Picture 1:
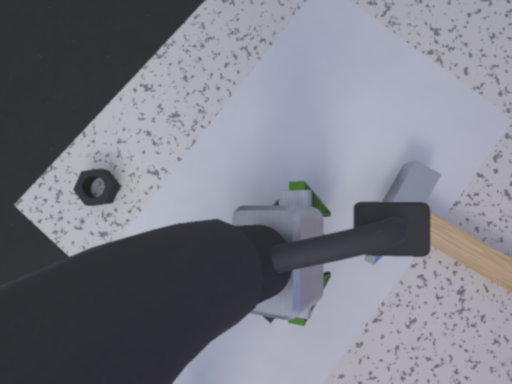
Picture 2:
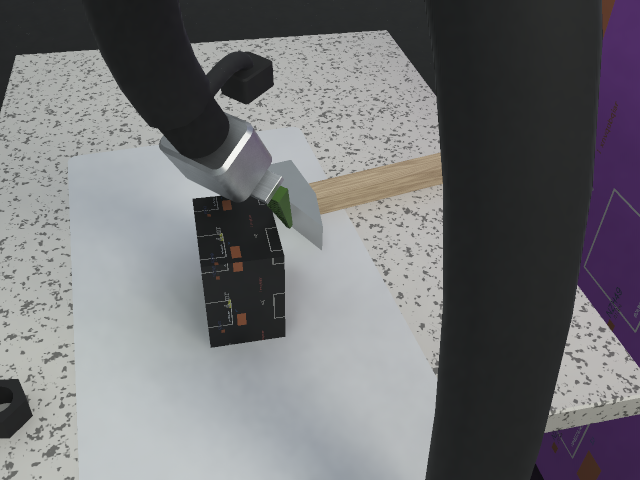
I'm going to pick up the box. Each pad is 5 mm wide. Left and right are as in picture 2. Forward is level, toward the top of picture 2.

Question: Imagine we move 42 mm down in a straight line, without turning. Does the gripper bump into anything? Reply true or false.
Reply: true
